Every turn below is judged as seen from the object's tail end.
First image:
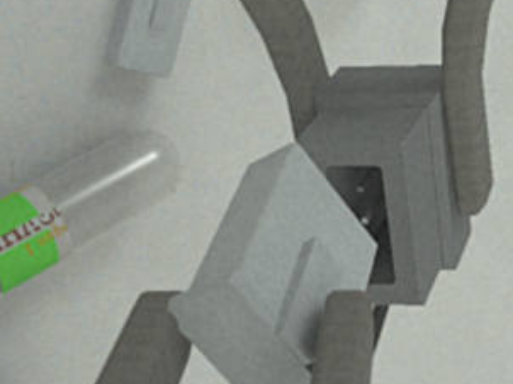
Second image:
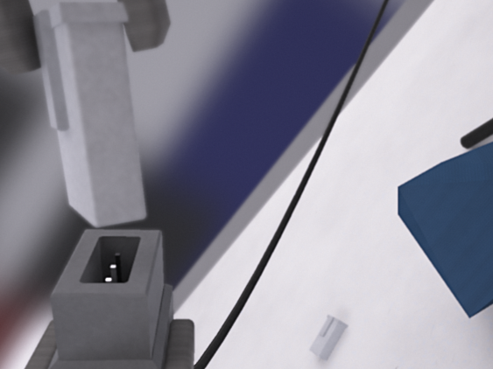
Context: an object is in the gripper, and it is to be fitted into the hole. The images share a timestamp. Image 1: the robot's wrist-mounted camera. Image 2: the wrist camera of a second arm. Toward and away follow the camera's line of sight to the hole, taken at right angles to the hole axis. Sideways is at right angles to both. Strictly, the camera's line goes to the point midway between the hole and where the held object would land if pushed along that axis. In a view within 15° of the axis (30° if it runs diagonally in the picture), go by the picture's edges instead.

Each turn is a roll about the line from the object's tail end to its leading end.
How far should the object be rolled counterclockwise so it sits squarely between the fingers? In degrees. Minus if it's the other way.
-33
